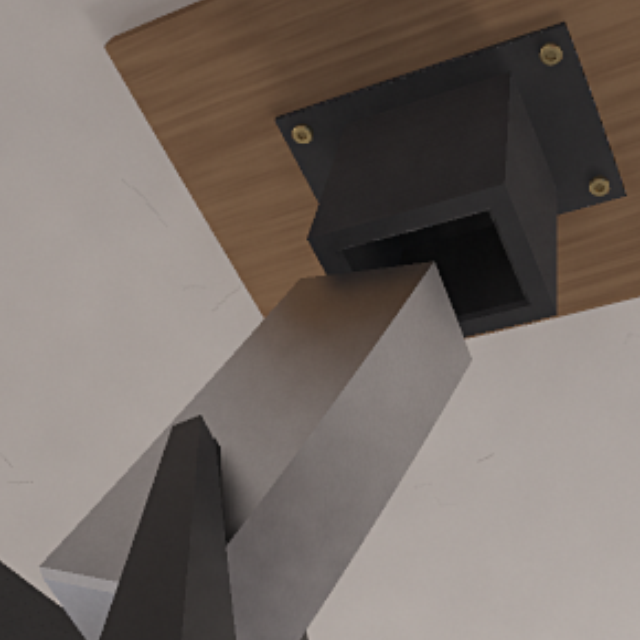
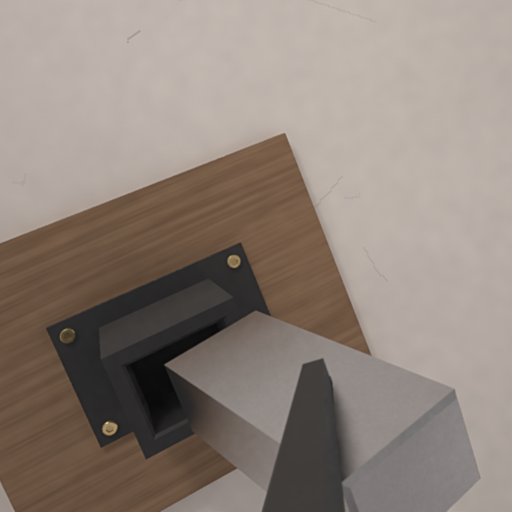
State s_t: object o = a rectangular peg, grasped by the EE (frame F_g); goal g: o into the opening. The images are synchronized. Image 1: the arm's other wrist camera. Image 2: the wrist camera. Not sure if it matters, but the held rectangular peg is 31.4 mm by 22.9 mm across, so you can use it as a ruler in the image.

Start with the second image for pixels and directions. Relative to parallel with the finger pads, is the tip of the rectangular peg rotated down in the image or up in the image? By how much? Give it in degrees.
0.0°

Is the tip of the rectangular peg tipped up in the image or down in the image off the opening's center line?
up

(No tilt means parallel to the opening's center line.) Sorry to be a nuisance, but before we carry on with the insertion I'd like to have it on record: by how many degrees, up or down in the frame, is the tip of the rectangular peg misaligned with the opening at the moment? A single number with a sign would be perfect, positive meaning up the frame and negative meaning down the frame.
+2.7°

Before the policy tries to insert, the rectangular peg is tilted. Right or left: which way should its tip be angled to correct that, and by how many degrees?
Right, 15.6 degrees

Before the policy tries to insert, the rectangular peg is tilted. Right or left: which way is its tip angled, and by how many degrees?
Left, 15.6 degrees

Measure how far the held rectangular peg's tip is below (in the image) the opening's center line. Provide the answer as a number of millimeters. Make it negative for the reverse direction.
-4
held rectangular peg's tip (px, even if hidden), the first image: x=387, y=315
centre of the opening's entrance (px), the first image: x=433, y=278
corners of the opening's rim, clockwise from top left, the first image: x=340, y=252, x=487, y=213, x=525, y=302, x=384, y=335
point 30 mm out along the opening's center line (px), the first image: x=416, y=379
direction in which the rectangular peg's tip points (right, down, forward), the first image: [0.51, -0.45, 0.74]
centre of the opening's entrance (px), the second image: x=190, y=376
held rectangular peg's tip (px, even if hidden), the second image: x=223, y=368
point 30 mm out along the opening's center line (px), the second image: x=206, y=406
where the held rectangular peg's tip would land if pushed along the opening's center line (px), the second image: x=218, y=361
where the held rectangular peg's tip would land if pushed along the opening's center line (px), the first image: x=392, y=289

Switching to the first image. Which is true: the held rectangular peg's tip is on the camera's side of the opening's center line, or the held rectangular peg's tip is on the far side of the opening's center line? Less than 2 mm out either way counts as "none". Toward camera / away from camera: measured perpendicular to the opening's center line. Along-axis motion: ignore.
far side
